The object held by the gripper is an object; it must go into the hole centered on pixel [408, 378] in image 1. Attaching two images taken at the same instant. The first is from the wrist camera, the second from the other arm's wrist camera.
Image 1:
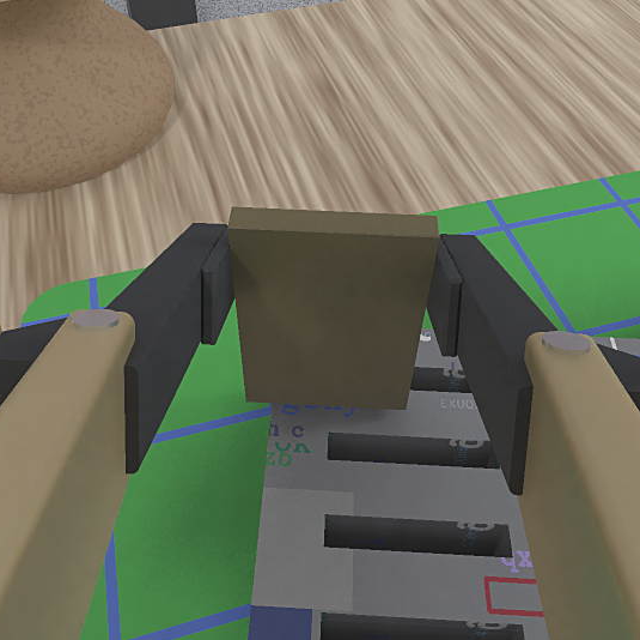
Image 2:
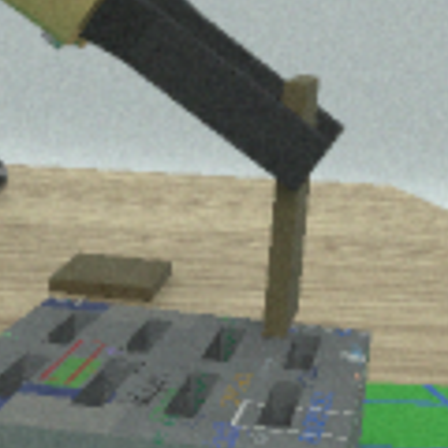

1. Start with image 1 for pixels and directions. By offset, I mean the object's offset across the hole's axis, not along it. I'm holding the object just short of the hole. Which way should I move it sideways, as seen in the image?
Right.
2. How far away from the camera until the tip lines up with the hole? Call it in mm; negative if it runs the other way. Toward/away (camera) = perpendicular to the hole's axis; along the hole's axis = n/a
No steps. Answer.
8.0
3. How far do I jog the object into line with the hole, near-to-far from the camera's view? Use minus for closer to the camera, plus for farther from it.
+8.0 mm
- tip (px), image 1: [326, 396]
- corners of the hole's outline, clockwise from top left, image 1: [330, 362], [486, 370], [489, 394], [330, 386]
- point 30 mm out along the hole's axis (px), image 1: [426, 287]
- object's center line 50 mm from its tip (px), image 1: [333, 223]
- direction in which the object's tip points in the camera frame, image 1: [-0.01, 0.73, 0.69]
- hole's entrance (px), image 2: [302, 351]
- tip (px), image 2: [280, 322]
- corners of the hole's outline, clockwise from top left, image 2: [295, 334], [322, 336], [309, 371], [280, 368]
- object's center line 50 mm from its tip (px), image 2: [302, 81]
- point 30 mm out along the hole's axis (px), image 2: [316, 202]
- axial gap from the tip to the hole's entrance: 1.9 mm
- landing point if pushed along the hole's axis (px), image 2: [280, 331]
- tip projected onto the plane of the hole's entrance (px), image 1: [325, 400]
